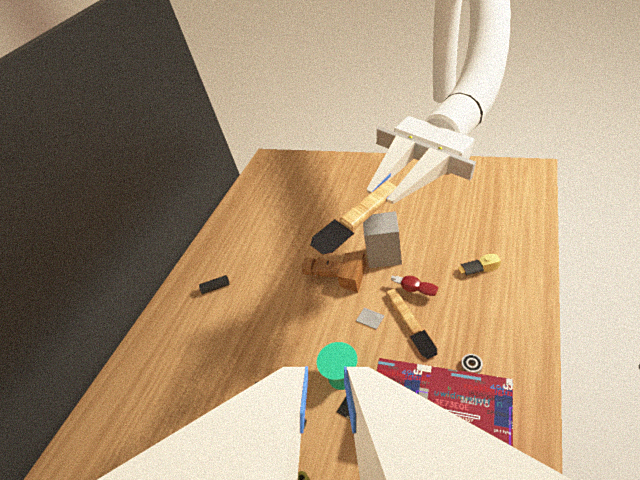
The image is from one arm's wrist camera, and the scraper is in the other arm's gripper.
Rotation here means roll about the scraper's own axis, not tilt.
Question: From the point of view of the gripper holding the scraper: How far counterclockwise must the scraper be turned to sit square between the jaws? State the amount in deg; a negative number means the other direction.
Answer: -10.9
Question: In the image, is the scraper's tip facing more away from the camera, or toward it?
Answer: Toward
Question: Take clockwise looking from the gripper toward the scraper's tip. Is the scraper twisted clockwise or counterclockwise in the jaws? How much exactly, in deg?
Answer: Counterclockwise, 10.9°
